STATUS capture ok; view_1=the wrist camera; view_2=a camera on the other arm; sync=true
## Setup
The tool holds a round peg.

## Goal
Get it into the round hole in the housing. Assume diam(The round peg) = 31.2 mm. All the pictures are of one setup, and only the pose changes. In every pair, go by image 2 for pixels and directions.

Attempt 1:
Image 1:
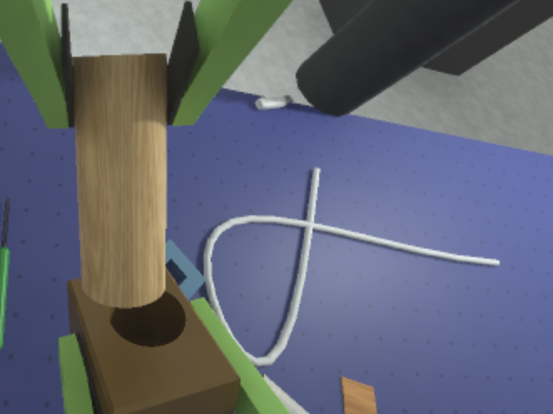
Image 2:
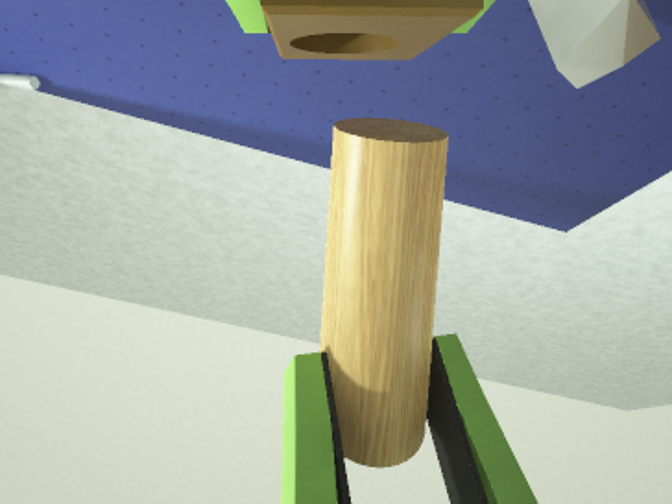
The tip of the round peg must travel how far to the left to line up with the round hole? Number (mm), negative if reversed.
12.8
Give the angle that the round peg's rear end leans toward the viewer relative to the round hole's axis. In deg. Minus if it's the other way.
-12

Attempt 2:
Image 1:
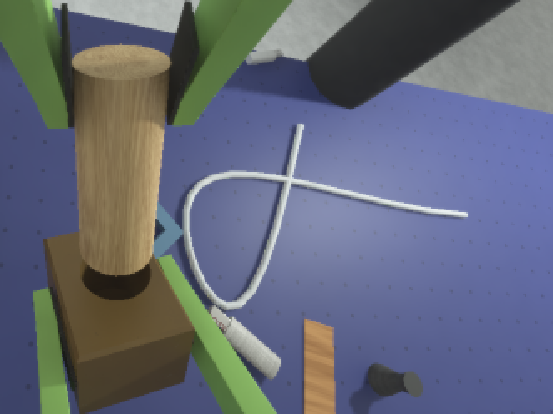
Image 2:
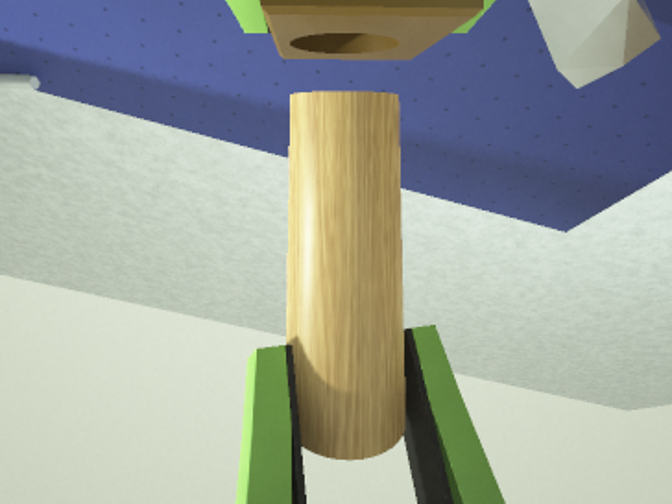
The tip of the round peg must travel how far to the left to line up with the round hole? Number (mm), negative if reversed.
0.0
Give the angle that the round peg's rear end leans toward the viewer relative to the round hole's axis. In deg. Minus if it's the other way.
0

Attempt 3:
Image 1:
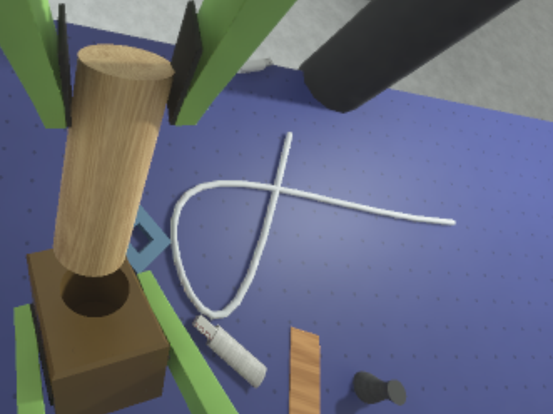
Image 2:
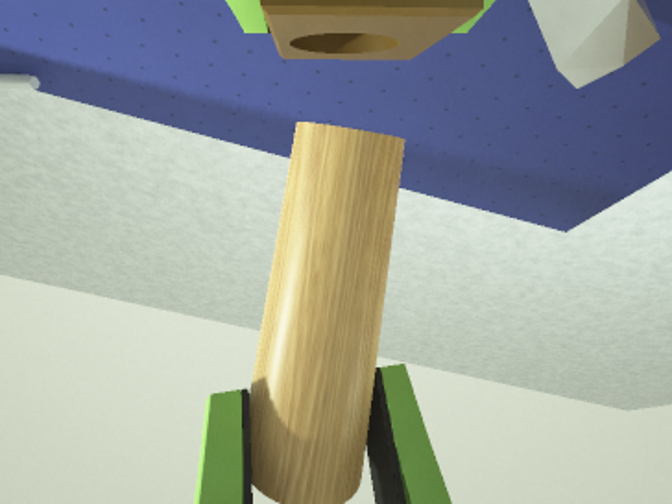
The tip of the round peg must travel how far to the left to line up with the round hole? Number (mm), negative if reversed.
1.7
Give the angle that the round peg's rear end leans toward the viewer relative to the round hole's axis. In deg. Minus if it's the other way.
2
